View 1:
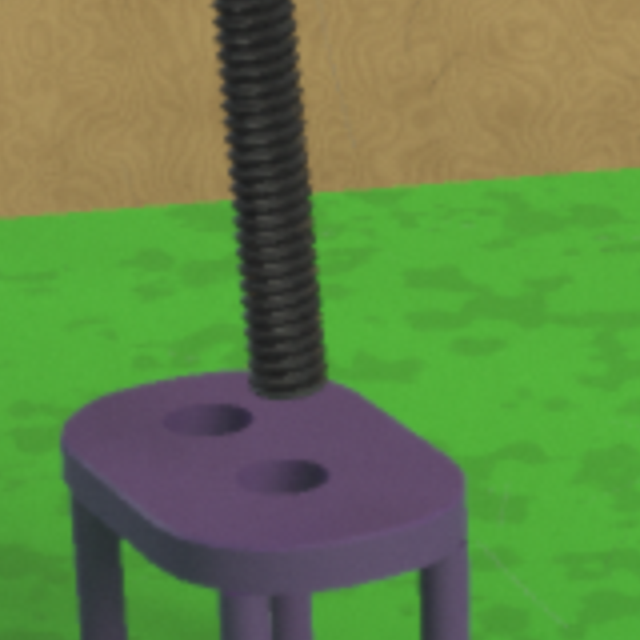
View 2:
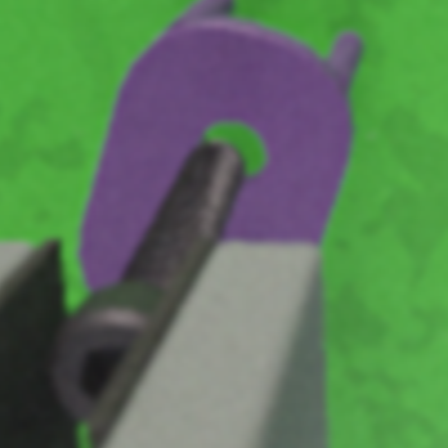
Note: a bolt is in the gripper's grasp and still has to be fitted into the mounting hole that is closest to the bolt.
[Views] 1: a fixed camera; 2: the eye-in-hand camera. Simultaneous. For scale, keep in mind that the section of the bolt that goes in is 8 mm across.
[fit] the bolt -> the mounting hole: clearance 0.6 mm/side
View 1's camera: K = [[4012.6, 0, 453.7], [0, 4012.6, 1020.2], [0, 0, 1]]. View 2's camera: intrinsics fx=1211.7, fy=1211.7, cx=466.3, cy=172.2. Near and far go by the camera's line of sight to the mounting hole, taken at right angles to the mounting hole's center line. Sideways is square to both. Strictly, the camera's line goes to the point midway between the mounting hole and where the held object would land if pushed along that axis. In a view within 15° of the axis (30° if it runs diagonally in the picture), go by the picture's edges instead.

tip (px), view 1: [289, 386]
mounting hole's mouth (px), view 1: [282, 476]
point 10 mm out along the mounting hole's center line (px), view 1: [277, 380]
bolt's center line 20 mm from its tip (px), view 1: [270, 185]
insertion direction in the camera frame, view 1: [0.02, 0.87, 0.50]
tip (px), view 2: [216, 167]
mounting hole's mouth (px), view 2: [231, 155]
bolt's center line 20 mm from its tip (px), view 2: [188, 227]
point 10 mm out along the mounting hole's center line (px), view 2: [217, 178]
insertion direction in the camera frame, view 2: [-0.01, -0.31, 0.95]
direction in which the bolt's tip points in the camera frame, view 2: [-0.04, -0.34, 0.94]
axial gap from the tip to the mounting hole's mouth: 9.6 mm
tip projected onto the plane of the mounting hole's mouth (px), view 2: [229, 145]
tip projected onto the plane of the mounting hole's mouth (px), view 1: [293, 479]

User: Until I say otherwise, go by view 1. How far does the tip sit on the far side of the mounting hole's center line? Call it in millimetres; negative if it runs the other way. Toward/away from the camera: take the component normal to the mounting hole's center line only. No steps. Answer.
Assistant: -0.9
